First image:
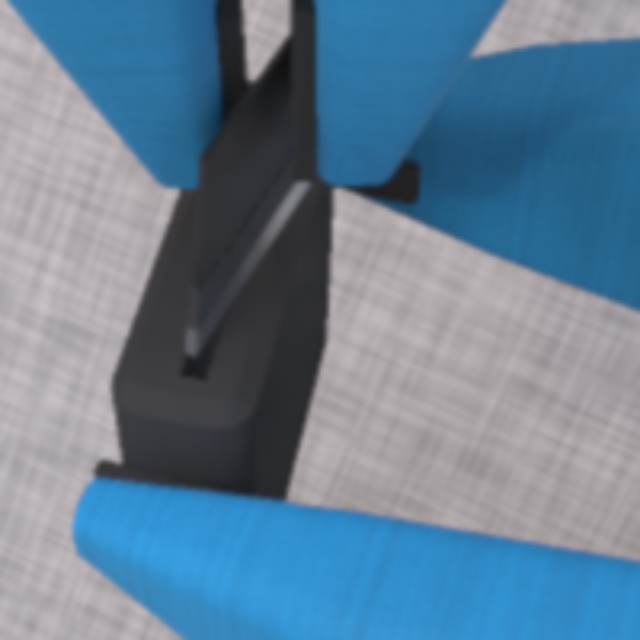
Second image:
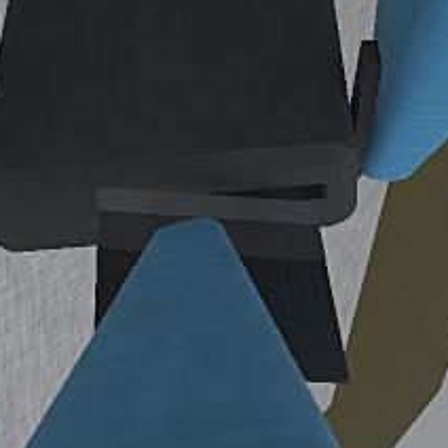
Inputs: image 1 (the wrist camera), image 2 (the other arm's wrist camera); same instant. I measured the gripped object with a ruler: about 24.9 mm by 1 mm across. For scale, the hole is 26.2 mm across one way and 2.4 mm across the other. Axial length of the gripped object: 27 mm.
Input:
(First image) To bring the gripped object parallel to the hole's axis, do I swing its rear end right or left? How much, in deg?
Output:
Left, 4.5°
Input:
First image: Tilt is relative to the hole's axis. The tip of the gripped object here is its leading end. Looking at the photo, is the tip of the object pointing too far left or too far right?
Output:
It's pointing too far left.
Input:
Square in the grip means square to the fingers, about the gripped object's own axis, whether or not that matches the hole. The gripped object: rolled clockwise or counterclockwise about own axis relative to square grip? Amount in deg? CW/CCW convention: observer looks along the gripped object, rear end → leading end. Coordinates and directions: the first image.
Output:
Clockwise, 27.2°
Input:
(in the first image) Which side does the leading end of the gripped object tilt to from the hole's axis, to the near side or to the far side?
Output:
Far side
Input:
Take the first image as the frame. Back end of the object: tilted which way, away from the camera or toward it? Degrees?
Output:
Toward the camera, 4.6°
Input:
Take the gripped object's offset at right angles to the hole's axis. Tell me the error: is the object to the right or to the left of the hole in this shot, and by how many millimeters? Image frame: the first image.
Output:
To the right, 2.5 millimeters
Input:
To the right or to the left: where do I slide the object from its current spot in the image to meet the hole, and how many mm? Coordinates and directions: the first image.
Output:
To the left, 2.5 mm
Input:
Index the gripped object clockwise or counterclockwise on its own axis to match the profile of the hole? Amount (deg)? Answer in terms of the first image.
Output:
Counterclockwise, 14.1°
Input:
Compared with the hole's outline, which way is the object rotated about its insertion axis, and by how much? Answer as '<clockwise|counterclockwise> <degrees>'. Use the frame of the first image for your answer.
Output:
clockwise 14.1
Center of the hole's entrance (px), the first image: (227, 270)
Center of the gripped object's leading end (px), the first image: (253, 259)
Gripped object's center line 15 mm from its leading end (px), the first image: (265, 154)
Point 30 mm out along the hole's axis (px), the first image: (217, 20)
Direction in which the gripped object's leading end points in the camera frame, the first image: [-0.10, 0.51, 0.85]
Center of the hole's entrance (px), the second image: (212, 202)
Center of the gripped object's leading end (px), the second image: (207, 198)
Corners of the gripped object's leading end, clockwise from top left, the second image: (99, 187), (314, 201), (312, 208), (98, 194)
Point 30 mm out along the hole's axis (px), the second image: (215, 419)
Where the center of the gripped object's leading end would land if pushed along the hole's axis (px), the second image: (207, 187)
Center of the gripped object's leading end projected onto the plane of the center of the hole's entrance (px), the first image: (253, 272)
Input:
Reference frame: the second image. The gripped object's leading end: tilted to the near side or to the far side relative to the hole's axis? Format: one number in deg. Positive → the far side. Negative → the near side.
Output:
+5.9
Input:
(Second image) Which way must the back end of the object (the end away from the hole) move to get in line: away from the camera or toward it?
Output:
Away from the camera
